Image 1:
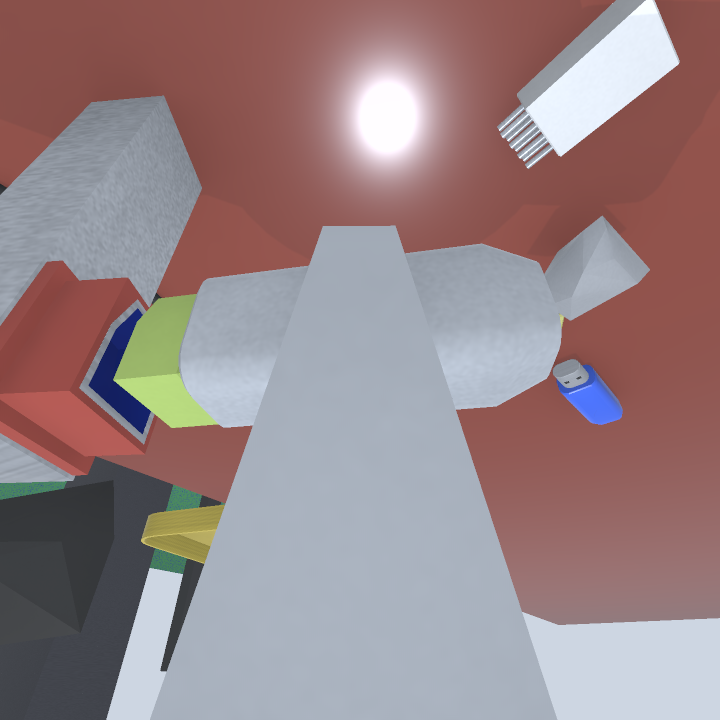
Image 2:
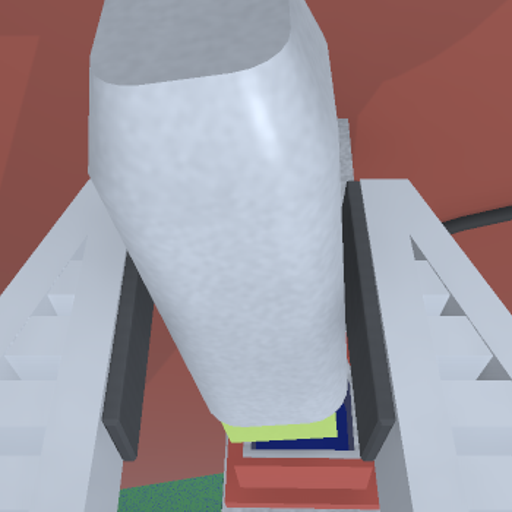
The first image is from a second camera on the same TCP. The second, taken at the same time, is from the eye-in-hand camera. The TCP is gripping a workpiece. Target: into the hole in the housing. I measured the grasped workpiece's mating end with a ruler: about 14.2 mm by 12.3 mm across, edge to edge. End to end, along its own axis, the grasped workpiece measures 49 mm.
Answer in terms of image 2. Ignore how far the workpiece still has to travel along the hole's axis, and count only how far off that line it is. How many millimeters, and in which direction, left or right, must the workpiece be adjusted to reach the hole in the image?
2.4 mm, right
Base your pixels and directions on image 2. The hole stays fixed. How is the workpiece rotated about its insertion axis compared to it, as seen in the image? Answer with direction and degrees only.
counterclockwise 2 degrees
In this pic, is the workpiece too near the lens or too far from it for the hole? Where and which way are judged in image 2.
Too near
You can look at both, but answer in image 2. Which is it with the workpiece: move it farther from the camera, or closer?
Move it farther from the camera, 0.7 mm.
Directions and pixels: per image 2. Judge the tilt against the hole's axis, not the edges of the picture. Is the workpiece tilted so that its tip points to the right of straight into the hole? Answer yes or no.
yes
